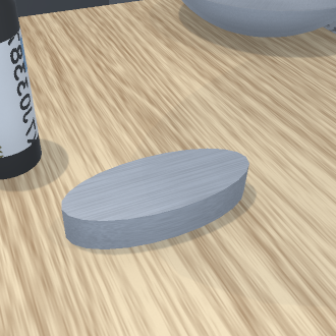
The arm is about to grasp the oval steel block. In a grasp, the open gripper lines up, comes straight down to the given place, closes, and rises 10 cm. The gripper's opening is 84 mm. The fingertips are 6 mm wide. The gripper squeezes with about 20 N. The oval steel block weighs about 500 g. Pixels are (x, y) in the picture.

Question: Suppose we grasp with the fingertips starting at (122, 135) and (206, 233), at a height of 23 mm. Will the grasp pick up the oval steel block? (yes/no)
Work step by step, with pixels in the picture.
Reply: Way in: clear.
Between the pads: nothing. They close 4 mm short of it.
Answer: no
